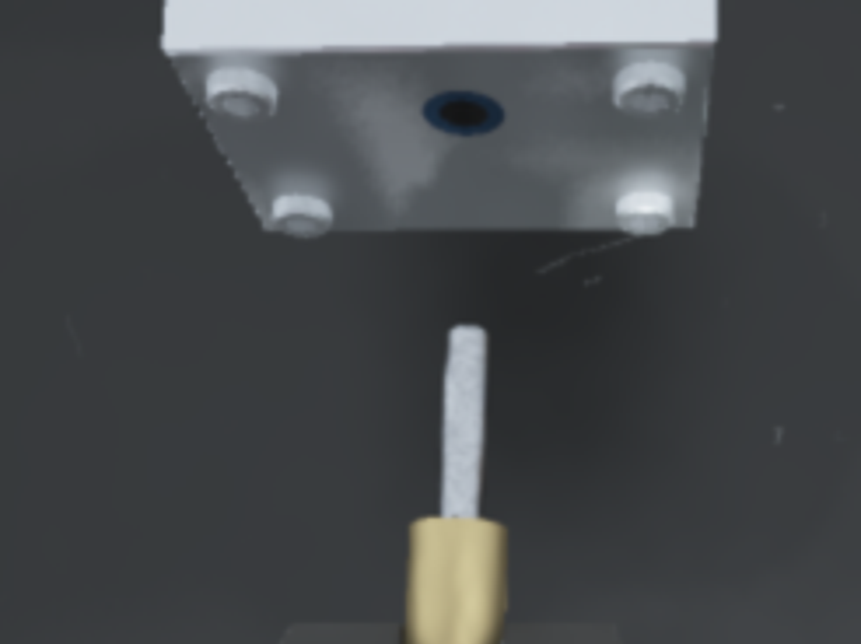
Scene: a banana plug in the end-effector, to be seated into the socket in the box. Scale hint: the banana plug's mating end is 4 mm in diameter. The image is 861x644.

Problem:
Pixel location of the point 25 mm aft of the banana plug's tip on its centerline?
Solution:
[455, 609]

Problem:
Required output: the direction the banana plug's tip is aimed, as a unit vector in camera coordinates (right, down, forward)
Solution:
[0.04, -0.99, 0.15]

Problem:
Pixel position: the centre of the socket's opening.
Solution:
[463, 113]

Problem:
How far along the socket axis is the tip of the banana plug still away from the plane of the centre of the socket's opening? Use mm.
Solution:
23 mm

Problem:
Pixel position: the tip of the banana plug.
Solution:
[468, 331]

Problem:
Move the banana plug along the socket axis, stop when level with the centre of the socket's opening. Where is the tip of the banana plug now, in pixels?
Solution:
[475, 89]

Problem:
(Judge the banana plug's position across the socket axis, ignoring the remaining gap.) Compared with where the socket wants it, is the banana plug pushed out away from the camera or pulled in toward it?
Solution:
Pulled in

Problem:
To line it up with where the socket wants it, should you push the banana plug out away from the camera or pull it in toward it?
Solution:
Push out
